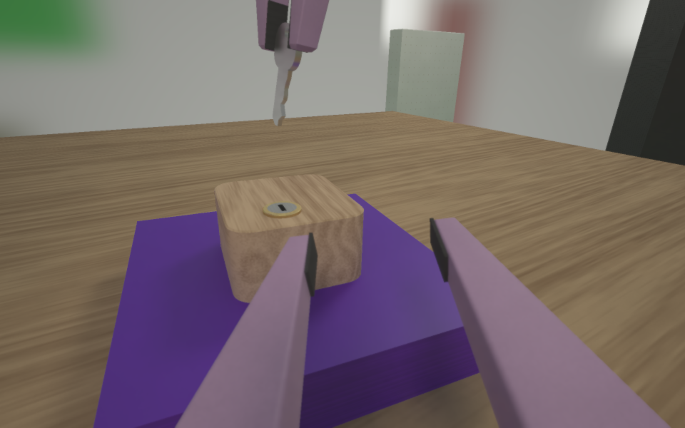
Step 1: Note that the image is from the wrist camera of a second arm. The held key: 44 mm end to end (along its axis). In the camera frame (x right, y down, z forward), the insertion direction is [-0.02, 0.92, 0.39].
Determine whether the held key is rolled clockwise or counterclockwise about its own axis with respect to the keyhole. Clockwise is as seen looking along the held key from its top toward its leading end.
Counterclockwise

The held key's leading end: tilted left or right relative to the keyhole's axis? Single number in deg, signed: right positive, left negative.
-10

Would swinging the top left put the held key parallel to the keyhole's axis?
Yes

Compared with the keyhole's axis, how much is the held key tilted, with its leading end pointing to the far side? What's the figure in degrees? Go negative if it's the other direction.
3

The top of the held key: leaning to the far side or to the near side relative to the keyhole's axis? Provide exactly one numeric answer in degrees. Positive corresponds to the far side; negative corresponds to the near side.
-3
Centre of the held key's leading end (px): [278, 125]
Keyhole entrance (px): [282, 207]
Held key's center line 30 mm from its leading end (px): [286, 57]
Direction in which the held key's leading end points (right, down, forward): [-0.20, 0.90, 0.40]
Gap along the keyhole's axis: 41.6 mm
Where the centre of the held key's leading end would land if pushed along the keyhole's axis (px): [282, 207]
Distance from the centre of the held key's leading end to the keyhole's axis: 0.7 mm
